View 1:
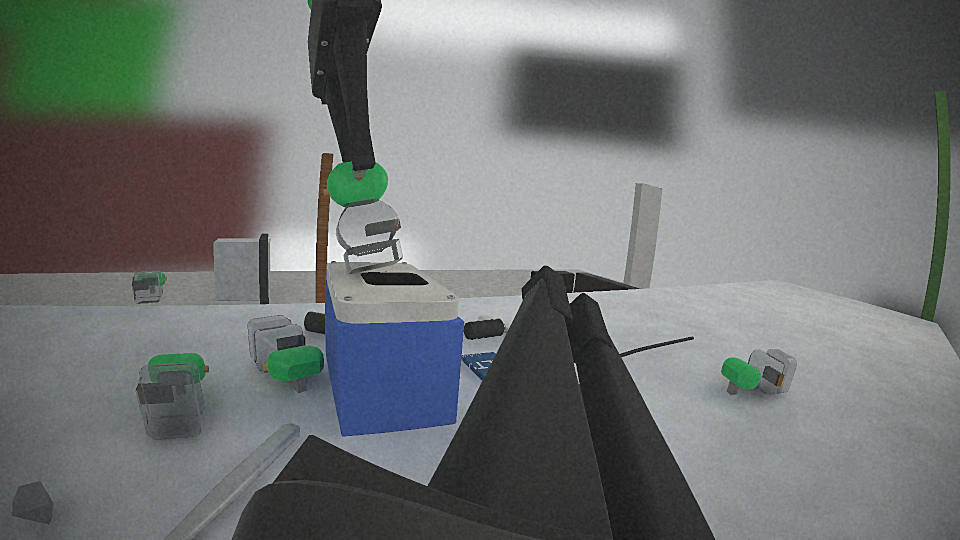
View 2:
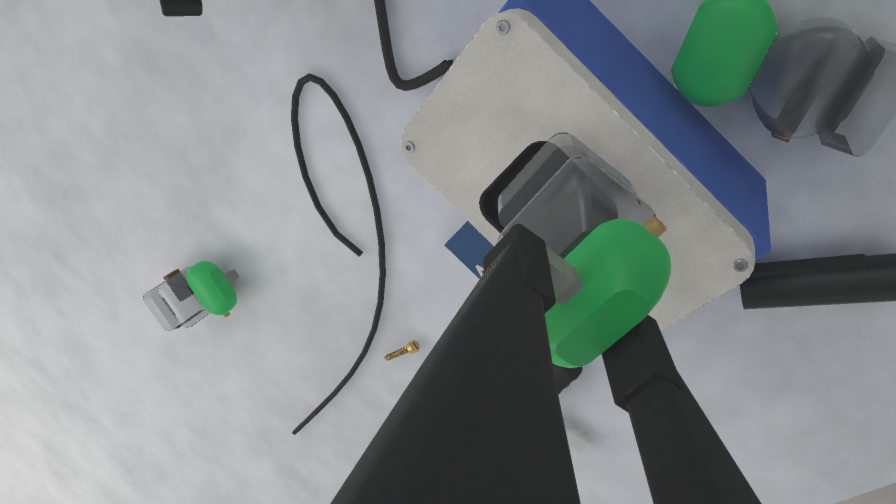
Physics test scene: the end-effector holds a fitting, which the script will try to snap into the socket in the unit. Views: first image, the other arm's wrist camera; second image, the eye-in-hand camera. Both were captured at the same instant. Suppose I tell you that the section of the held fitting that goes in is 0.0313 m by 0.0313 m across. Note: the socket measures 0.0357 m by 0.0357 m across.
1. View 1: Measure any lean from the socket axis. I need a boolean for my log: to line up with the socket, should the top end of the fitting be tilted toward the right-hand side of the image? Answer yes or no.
yes

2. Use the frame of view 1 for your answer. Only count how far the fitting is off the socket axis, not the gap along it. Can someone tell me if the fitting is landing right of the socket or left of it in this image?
It's landing left of it.

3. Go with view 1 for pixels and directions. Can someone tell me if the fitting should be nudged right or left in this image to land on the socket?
It should be nudged right.

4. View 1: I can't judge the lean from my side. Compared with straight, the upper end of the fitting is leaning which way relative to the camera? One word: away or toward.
away

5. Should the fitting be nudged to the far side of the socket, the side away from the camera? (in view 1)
Yes

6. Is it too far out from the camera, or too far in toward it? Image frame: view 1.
Too far in toward the camera, 3.2 mm.

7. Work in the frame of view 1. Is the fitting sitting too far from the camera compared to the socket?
No
